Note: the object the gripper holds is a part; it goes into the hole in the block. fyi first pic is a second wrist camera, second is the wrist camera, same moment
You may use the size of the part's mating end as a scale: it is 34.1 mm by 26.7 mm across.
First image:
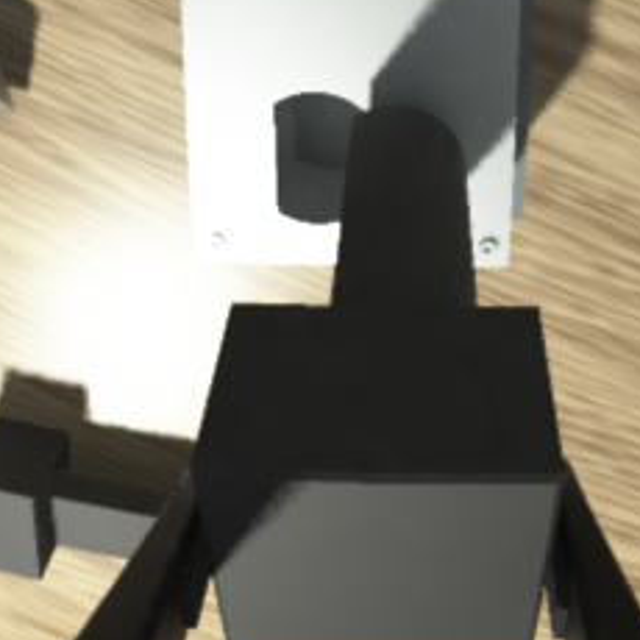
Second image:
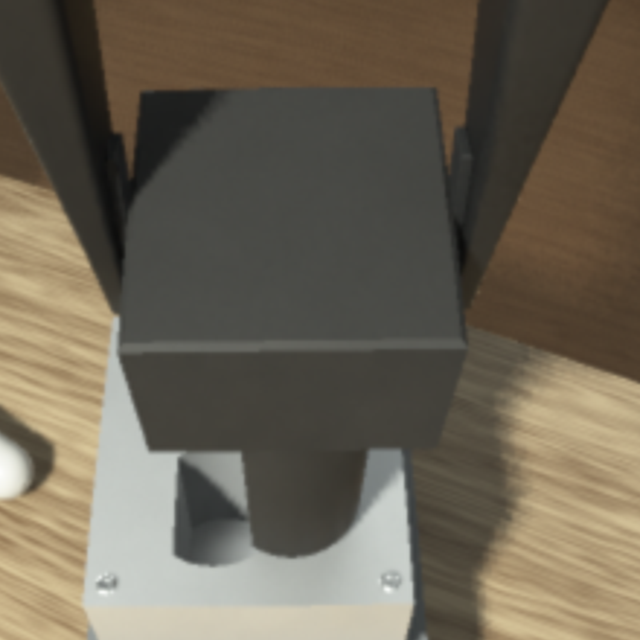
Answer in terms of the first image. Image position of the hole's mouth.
(315, 160)
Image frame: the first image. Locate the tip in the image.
(394, 166)
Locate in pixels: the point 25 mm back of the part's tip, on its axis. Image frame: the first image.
(392, 223)
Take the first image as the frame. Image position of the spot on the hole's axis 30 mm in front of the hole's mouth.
(301, 207)
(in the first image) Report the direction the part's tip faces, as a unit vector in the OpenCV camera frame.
[0.02, -0.42, 0.91]
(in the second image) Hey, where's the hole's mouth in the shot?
(215, 504)
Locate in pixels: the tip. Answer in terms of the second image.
(291, 494)
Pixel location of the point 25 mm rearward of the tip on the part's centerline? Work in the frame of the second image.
(291, 455)
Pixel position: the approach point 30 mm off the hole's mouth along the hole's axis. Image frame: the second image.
(205, 440)
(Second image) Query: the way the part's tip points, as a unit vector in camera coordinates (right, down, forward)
[0.00, 0.47, 0.88]
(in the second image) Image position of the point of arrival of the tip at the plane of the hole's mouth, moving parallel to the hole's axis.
(291, 502)
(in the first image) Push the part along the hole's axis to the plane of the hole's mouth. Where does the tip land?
(395, 160)
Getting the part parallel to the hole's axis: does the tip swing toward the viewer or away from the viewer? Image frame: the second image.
toward
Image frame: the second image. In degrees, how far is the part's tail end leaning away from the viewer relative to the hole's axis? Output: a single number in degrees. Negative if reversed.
-9
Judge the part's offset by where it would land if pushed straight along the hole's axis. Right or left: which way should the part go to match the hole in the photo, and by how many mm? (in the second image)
Left, 19 mm
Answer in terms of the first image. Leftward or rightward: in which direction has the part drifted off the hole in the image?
Rightward
